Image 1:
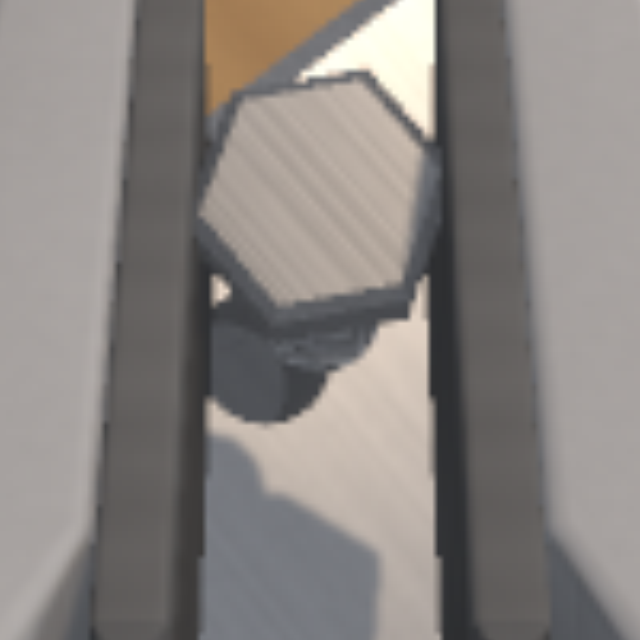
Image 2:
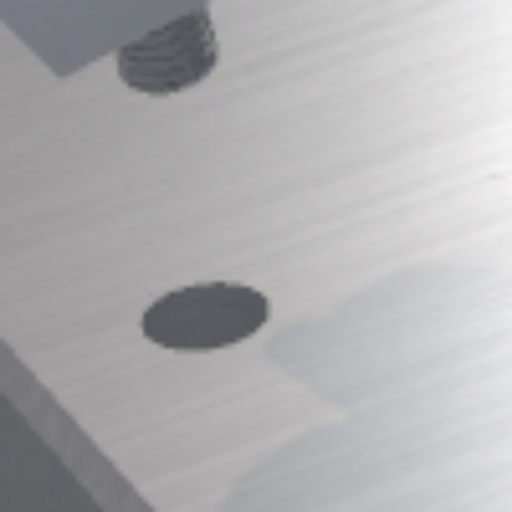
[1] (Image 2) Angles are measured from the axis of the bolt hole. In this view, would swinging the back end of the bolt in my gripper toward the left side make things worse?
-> Yes
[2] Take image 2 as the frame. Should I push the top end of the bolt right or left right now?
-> Right
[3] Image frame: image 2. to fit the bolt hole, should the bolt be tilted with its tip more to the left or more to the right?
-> left
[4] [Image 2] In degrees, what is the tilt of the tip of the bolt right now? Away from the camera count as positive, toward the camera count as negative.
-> +9.3°
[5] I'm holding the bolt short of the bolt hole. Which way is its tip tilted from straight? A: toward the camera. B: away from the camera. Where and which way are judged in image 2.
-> B
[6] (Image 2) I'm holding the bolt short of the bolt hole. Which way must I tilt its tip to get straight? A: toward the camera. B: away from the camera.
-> A
